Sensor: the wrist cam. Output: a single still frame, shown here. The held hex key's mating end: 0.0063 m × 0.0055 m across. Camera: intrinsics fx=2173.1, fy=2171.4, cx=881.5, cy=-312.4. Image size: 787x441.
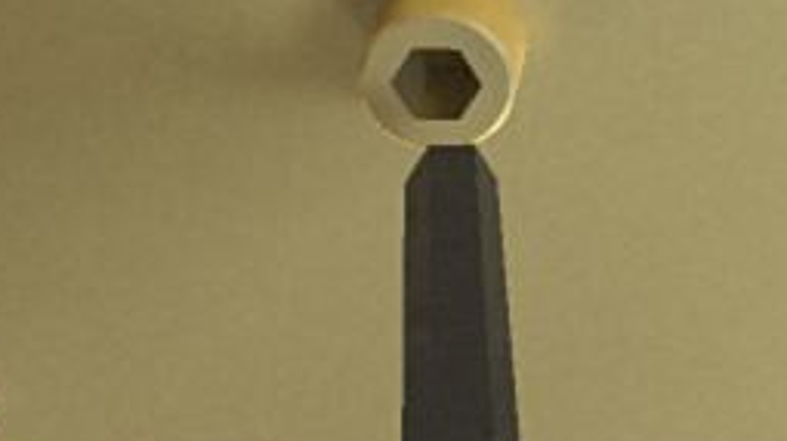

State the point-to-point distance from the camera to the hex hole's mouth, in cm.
16.3 cm
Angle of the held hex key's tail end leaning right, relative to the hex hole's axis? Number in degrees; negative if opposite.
7.5
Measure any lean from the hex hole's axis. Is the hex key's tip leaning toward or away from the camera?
It's leaning away from the camera.
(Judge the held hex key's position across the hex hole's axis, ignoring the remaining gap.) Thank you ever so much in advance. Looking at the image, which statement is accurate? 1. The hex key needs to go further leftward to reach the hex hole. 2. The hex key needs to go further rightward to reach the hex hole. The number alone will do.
1
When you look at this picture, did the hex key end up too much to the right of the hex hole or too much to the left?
right
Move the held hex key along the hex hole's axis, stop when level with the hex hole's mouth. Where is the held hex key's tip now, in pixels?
[468, 115]
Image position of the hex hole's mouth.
[436, 84]
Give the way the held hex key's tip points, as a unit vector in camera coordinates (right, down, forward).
[-0.21, -0.22, 0.95]
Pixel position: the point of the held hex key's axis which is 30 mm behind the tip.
[459, 413]
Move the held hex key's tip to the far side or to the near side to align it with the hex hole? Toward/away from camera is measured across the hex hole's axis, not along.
Near side
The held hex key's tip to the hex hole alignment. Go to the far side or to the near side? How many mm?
Near side, 1.7 mm
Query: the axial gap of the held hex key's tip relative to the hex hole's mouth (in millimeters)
9.1 mm
